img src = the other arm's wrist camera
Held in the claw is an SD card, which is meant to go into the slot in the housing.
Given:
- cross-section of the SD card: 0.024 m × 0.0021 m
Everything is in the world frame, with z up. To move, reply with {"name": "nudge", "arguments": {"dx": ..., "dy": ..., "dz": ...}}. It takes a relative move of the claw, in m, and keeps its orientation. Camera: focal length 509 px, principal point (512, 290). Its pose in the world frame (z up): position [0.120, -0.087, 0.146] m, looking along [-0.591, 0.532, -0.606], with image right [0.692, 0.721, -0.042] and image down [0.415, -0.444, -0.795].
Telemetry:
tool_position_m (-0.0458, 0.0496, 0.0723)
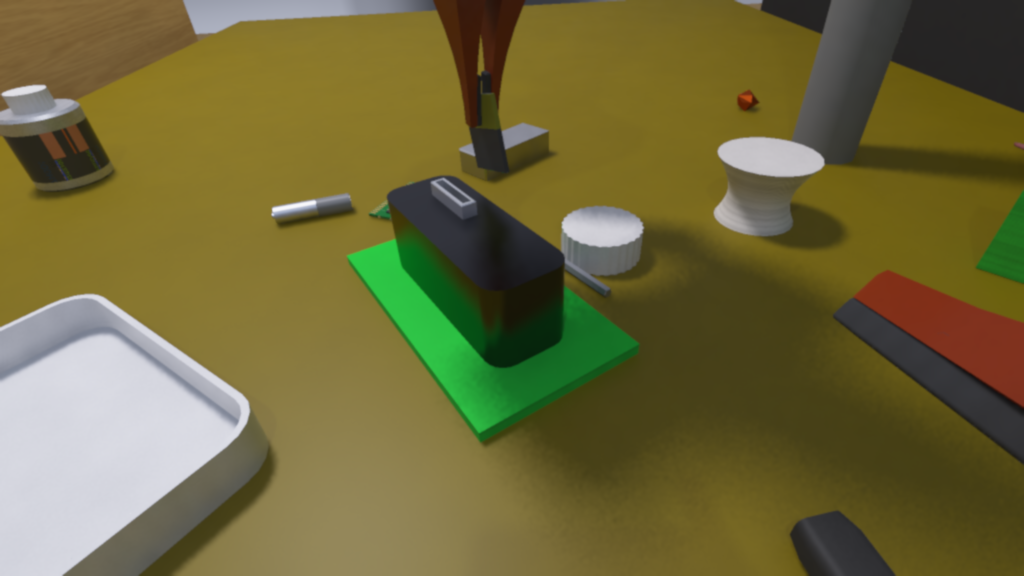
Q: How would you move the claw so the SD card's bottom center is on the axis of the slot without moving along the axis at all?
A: {"name": "nudge", "arguments": {"dx": -0.0044, "dy": -0.0199, "dz": 0.0000}}
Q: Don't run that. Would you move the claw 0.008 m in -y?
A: {"name": "nudge", "arguments": {"dx": 0.0000, "dy": -0.0080, "dz": 0.0000}}
